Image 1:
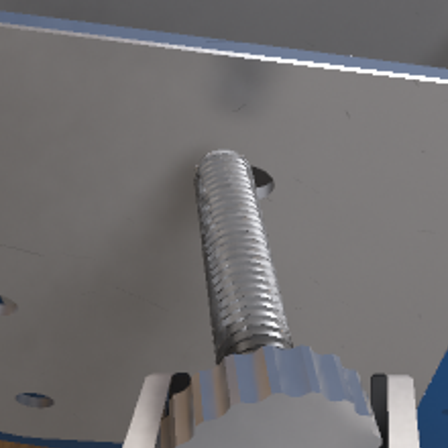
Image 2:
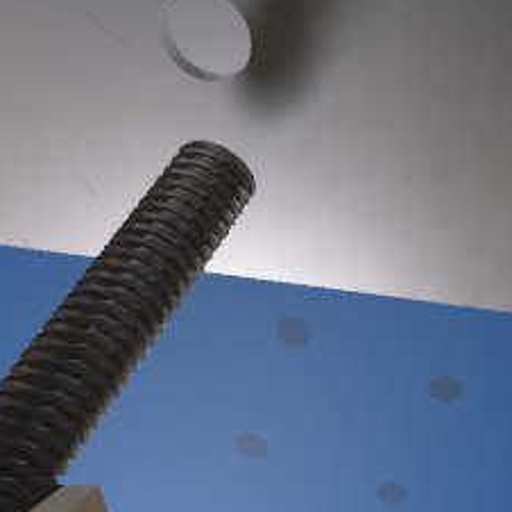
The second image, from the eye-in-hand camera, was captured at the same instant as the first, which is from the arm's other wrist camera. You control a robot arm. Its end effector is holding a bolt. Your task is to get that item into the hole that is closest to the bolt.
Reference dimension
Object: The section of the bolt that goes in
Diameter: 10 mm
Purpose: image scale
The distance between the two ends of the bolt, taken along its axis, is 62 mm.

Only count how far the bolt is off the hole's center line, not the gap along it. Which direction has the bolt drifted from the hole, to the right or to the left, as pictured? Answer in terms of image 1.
It has drifted to the left.
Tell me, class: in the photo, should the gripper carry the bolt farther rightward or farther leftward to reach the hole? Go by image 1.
It should carry it farther rightward.
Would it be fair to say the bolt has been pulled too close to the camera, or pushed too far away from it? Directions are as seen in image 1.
pulled
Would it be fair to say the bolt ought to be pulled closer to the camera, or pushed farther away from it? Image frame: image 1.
pushed
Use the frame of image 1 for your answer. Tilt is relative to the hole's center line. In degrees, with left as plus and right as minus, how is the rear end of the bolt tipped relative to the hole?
-10.3°
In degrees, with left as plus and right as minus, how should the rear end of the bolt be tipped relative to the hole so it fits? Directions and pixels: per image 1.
+10.3°
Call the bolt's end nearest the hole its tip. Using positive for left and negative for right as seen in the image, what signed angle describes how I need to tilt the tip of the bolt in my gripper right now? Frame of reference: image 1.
-10.3°
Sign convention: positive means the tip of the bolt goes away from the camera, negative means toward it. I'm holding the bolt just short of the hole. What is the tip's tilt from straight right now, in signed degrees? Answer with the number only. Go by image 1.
21.4
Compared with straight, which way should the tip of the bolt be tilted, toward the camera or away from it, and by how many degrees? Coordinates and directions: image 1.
Toward the camera, 21.4°
